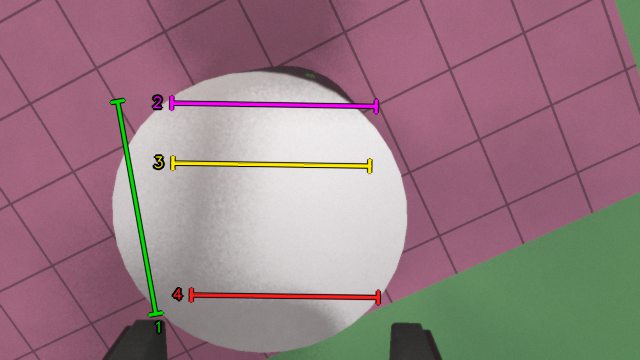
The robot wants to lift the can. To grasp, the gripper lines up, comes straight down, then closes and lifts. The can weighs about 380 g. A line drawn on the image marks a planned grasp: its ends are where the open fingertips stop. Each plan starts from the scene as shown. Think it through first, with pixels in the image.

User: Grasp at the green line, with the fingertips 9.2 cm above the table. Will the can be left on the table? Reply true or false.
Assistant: Open fingertips: (117, 101) and (155, 313)
Way in: clear.
The fingers overlap it by 1.8 cm from their tips.
They meet a corner or a slope.
That's too steep for friction to hold.
Answer: true

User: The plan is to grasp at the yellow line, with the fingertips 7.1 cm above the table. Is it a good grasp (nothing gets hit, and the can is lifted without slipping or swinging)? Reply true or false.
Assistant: Open fingertips: (172, 163) and (369, 166)
Way in: a finger hits the can at (126, 218).
Answer: false
